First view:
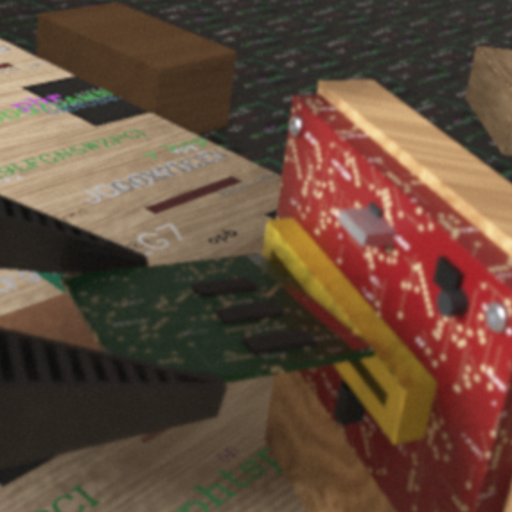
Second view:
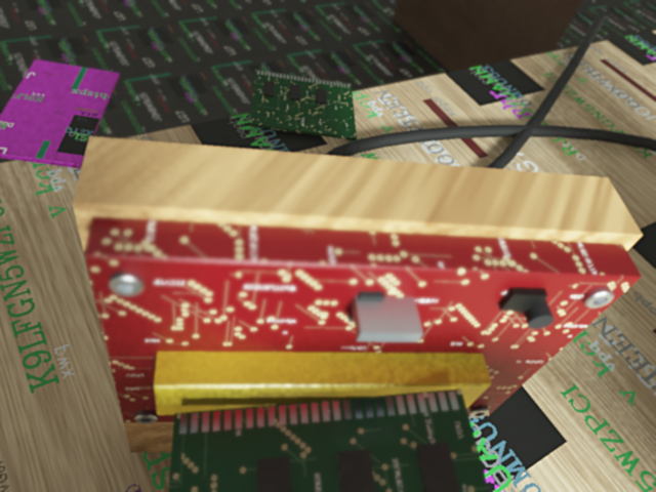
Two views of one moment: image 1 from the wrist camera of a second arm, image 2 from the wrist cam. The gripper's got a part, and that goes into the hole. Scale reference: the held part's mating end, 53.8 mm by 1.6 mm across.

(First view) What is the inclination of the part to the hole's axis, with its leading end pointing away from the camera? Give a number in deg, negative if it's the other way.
0

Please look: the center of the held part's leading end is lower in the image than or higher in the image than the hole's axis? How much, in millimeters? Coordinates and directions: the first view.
Higher, 4.6 mm

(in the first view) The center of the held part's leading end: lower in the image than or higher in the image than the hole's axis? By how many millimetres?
Higher, 4.6 mm

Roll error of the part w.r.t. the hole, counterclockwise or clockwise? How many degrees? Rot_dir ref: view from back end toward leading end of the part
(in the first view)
Counterclockwise, 10°
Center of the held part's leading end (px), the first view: x=311, y=299
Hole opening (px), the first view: x=322, y=319
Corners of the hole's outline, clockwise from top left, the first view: x=271, y=247, x=388, y=394, x=384, y=408, x=269, y=260
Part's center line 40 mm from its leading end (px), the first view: x=126, y=325
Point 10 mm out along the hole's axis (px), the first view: x=279, y=326
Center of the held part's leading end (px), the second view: x=319, y=402
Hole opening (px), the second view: x=326, y=400
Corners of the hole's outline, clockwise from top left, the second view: x=181, y=398, x=461, y=395, x=454, y=402, x=181, y=405
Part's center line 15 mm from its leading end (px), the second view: x=328, y=486
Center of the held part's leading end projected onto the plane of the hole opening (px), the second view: x=318, y=391
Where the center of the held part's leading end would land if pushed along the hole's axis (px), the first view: x=320, y=297
